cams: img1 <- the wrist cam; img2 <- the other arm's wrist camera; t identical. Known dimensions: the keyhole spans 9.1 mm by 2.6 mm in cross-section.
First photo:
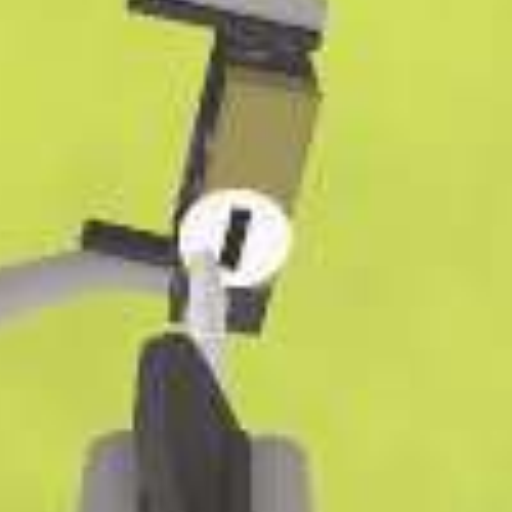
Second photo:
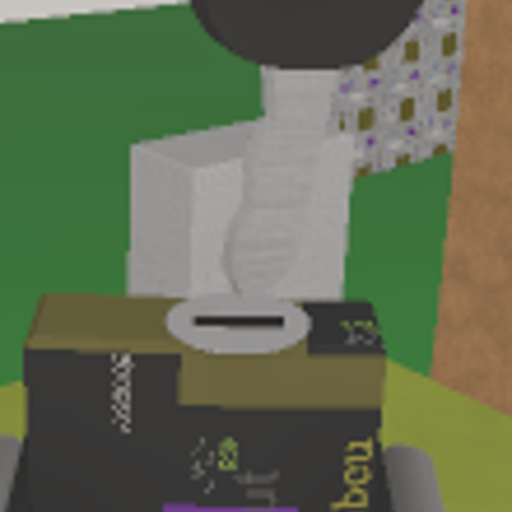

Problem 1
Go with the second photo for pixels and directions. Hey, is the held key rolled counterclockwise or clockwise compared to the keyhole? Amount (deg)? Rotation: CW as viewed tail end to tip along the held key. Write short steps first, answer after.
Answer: Across its tip, its midline runs from (237, 293) to (258, 291)
Matched to the keyhole, that would run from (234, 290) to (260, 294)
So it's rolled about 33° counterclockwise
=> counterclockwise, 33°

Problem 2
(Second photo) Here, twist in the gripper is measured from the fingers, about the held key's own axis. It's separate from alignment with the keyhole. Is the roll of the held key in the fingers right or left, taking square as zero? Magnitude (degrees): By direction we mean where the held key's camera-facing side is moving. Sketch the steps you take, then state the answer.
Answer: Across its tip, its midline runs from (237, 293) to (258, 291)
Square in the fingers, that would run from (235, 291) to (260, 293)
So it's rolled about 23° right
=> right, 23°

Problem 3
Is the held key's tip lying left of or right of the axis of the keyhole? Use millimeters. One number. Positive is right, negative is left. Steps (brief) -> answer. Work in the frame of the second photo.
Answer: Tip at (247, 292), keyhole at (238, 321)
Gap along the axis ≈ 4.9 mm
Pushed straight in, it lands at (246, 337)
Its miss has a component of 8.5 px right
Scale that way ≈ 10.14 px/mm
Offset = 8.5 / 10.14 = 0.8 mm
=> 0.8

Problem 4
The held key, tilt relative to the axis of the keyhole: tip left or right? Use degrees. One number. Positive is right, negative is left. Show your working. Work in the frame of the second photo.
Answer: Tip at (247, 292)
20 mm back along its center line: (290, 96)
If it were straight, that would be at (254, 92)
The difference has a component of 35.8 px right
At about 10.95 px/mm, that's 35.8 / 10.95 = 3.3 mm
Its tail end leans asin(3.3 / 20) = 9° that way, so its tip points left
=> -9

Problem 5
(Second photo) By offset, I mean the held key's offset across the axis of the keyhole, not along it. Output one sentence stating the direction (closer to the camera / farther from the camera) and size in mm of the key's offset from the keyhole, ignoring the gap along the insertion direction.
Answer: The key is 3.5 mm closer to the camera.

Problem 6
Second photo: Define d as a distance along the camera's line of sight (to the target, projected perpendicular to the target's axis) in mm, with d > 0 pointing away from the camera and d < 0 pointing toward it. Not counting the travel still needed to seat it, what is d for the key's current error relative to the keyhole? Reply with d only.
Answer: -3.5

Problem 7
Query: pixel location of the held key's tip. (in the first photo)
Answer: (207, 257)

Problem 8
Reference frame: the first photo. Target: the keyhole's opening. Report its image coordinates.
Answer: (234, 239)

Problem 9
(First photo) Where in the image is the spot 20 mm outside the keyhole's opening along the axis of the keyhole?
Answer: (242, 319)

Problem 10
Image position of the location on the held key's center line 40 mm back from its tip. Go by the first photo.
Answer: (200, 495)

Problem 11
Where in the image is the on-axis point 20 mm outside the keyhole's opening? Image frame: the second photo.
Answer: (244, 132)

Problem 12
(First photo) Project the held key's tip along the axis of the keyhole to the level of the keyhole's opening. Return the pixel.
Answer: (206, 239)
